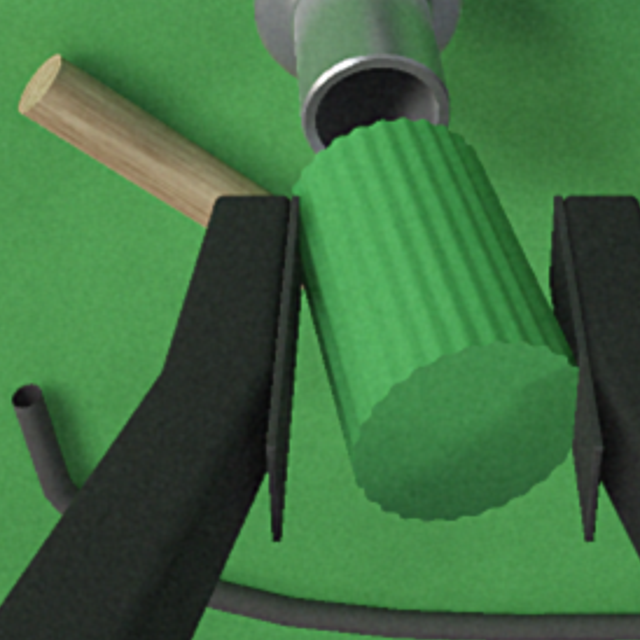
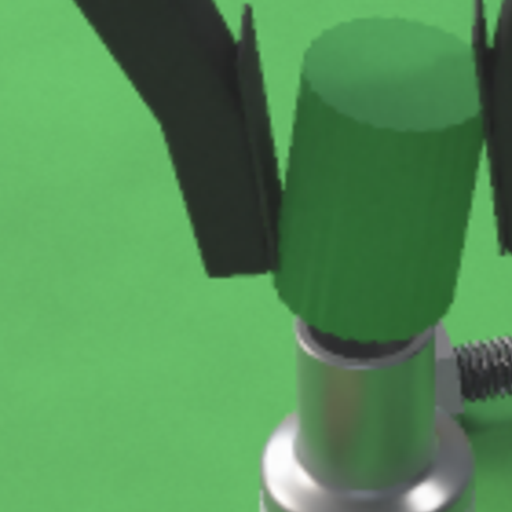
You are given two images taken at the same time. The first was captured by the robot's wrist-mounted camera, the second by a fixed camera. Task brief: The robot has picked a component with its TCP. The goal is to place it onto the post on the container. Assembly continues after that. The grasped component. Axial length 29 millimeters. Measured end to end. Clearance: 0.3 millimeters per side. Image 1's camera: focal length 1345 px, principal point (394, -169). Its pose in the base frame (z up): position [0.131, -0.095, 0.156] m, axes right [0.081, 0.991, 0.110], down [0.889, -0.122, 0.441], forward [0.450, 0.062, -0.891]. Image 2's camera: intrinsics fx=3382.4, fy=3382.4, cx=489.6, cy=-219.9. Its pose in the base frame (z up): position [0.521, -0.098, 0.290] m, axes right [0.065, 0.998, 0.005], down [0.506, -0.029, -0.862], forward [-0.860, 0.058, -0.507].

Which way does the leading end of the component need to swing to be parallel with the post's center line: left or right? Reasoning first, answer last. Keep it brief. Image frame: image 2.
Leading end at (363, 281)
20 mm back along its center line: (387, 137)
If it were straight, that would be at (360, 135)
The difference has a component of 26.9 px right
At about 9.27 px/mm, that's 26.9 / 9.27 = 2.9 mm
Its rear end leans asin(2.9 / 20) = 8° that way, so its leading end points left
So: Right
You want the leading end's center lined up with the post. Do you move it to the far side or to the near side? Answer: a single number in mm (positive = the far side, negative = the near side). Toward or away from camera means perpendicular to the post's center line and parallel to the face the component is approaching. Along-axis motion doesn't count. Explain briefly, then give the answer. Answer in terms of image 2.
Image 2: leading end at (363, 281), post at (364, 321)
Image 1: leading end at (386, 201), post at (377, 118)
Let g be the gap along the axis, d the offset away from image 2's camera, and s the offset to the right in image 2
s ≈ -0.1 mm
In image 2 it looks 4.5 mm out along the axis: 0.77 g + 0.64 d = 4.5
In image 1 it looks 8.2 mm out along the axis: 0.62 g - 0.78 d + 0.04 s = 8.2
Solving: g = 8.8 mm, d = -3.5 mm
So: 3.5
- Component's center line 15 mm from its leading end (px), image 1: (427, 311)
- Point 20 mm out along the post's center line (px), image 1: (398, 254)
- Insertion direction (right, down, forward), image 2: [0.00, 0.86, 0.51]
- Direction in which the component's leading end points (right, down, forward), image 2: [-0.15, 0.85, 0.51]
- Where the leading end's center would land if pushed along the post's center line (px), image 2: (364, 342)
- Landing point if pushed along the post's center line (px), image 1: (378, 145)
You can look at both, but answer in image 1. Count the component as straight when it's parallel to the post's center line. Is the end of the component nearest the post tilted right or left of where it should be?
left
